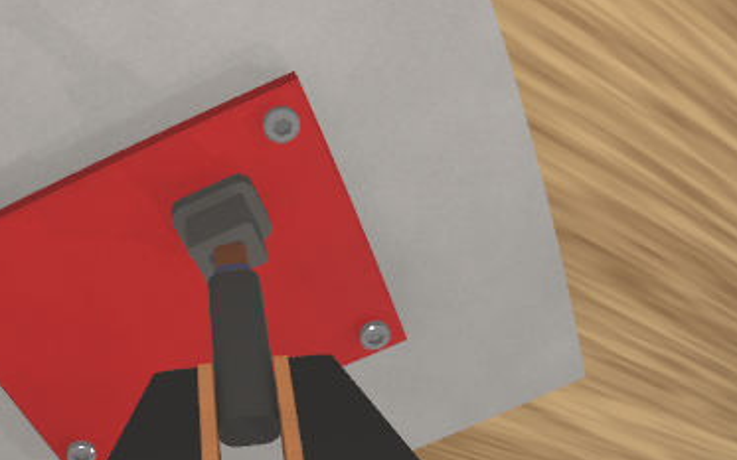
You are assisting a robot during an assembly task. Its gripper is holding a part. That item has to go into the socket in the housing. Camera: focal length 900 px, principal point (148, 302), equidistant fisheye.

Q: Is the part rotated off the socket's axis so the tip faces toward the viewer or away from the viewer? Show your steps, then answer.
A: Tip at (230, 251)
30 mm back along its center line: (245, 389)
If it were straight, that would be at (258, 378)
The difference has a component of 9.1 px away from the viewer
At about 5.94 px/mm, that's 9.1 / 5.94 = 1.5 mm
Its back end leans asin(1.5 / 30) = 3° that way, so its tip points toward the viewer
Final answer: toward

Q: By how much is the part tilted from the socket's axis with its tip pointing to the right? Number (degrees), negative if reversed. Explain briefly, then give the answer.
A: Tip at (230, 251)
30 mm back along its center line: (245, 389)
If it were straight, that would be at (258, 378)
The difference has a component of 15.4 px to the left
At about 7.93 px/mm, that's 15.4 / 7.93 = 1.9 mm
Its back end leans asin(1.9 / 30) = 4° that way, so its tip points to the right
Final answer: 4

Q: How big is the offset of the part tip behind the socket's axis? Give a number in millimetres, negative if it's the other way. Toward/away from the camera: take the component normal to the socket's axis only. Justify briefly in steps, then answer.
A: Tip at (230, 251), socket at (229, 254)
Gap along the axis ≈ 2.4 mm
Pushed straight in, it lands at (228, 243)
Its miss has a component of 11.7 px toward the viewer
Scale that way ≈ 5.42 px/mm
Offset = 11.7 / 5.42 = 2.2 mm
Final answer: -2.2

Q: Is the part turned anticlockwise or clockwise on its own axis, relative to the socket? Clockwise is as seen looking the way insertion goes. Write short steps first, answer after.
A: Across its tip, its midline runs from (212, 253) to (247, 249)
Matched to the socket, that would run from (214, 257) to (246, 244)
So it's rolled about 18° clockwise
Final answer: clockwise
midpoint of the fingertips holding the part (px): (244, 380)
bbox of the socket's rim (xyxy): [210, 241, 248, 268]
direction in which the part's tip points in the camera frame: [0.01, -0.63, 0.78]
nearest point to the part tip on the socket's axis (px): (231, 263)
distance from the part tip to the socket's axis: 2.2 mm
